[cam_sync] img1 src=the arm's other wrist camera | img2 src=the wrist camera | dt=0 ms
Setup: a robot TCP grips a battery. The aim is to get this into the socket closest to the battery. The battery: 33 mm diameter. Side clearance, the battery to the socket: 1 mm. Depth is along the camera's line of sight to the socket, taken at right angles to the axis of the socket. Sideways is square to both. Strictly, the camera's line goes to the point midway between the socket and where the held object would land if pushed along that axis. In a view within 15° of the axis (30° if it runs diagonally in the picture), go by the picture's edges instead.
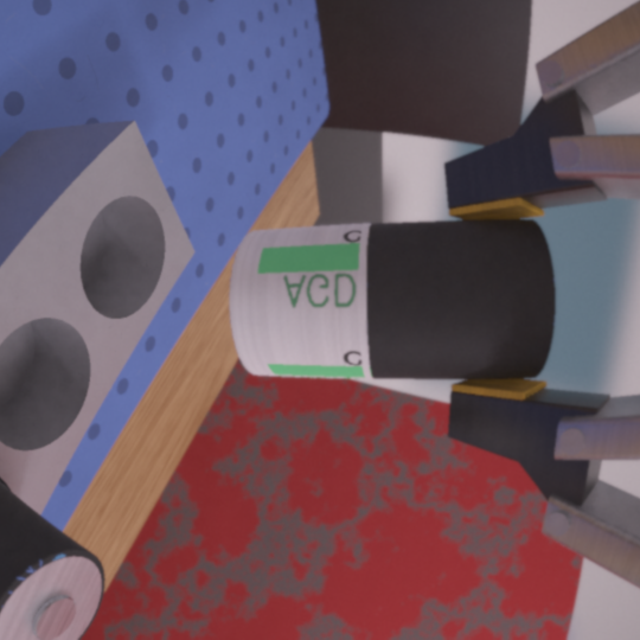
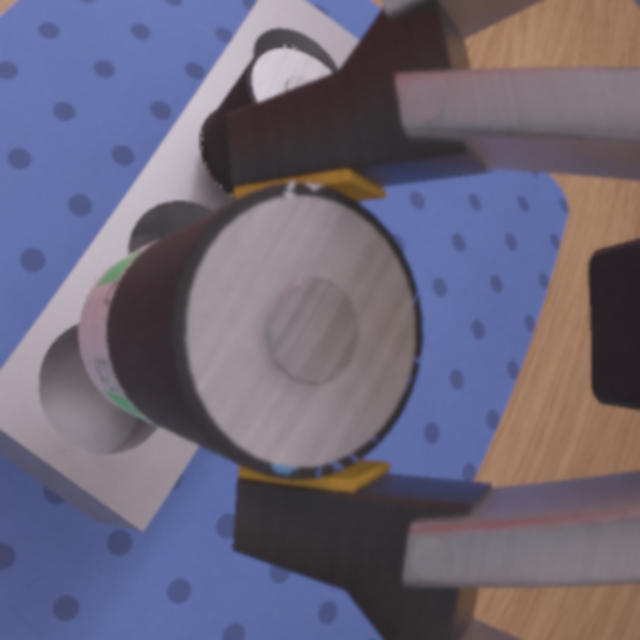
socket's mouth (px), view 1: (126, 258)
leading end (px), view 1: (258, 302)
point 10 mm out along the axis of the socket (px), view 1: (153, 263)
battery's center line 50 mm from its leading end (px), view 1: (484, 299)
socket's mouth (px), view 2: (106, 385)
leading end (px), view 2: (161, 333)
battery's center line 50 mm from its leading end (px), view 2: (269, 331)
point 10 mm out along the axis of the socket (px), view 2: (116, 379)
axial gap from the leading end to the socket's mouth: 42.4 mm
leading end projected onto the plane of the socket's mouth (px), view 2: (107, 369)
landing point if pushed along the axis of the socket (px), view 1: (123, 272)

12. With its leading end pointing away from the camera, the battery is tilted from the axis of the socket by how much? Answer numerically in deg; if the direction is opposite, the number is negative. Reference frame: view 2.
9

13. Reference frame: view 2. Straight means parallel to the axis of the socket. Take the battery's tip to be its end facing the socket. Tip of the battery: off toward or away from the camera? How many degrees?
Away, 9°

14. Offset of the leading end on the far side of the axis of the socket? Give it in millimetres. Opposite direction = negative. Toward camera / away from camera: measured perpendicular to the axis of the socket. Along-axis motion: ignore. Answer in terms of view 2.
2.5

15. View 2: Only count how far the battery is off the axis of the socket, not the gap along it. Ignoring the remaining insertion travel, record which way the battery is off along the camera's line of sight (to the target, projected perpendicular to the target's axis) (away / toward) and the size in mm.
Away, 2.5 mm

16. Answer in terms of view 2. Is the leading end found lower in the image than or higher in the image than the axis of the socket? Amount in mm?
higher, 3.1 mm

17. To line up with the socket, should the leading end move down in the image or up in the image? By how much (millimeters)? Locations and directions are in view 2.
down, 3.1 mm

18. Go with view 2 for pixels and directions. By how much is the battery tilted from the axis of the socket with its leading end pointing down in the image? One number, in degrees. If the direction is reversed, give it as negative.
-9

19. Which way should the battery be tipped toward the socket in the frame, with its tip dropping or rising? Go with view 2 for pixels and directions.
dropping
